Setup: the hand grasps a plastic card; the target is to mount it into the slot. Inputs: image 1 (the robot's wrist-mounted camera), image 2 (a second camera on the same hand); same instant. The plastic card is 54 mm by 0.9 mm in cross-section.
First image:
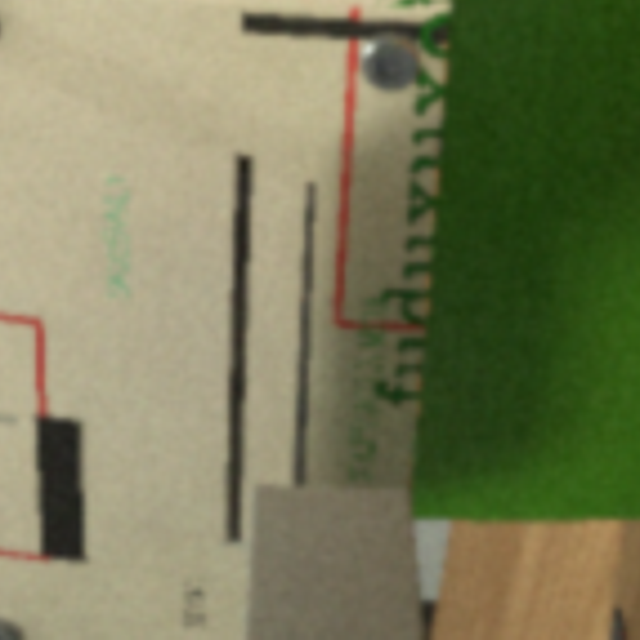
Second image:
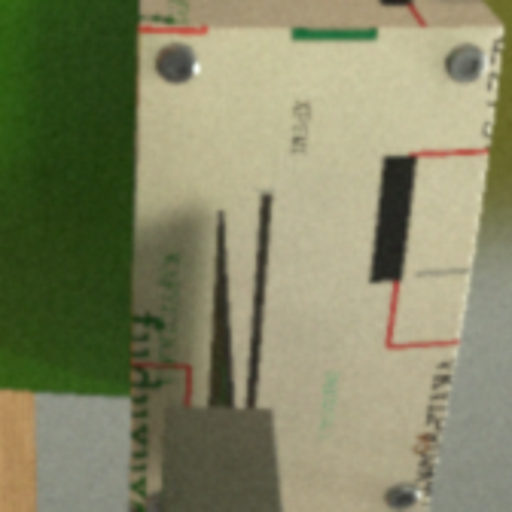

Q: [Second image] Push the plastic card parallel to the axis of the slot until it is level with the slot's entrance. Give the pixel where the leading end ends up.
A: [212, 337]
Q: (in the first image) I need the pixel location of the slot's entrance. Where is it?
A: [237, 365]
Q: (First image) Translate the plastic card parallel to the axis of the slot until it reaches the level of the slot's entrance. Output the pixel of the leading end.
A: [302, 366]
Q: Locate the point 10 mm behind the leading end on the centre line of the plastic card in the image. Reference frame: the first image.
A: [298, 444]
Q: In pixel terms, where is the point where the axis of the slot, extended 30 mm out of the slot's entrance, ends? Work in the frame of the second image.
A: [273, 457]
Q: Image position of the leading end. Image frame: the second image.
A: [213, 352]
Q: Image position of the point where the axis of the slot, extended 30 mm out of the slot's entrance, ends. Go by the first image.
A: [210, 540]
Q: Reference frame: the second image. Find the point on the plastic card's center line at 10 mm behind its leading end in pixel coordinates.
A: [214, 389]
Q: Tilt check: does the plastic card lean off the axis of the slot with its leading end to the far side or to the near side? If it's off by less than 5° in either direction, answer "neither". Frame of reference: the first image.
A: neither
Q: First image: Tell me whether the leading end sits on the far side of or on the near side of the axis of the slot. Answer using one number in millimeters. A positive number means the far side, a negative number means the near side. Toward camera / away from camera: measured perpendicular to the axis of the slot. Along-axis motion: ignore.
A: -0.8
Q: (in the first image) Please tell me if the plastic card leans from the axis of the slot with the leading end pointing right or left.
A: Left
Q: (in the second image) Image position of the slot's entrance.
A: [256, 336]
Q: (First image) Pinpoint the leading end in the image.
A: [301, 387]
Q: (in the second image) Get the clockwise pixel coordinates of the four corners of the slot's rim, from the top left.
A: [260, 197], [272, 197], [252, 452], [241, 453]
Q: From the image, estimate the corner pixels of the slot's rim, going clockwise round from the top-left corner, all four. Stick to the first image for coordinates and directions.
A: [235, 158], [252, 160], [241, 538], [225, 537]
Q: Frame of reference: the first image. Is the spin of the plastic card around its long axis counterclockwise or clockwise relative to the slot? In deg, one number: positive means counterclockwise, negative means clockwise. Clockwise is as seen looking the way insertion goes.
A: 0
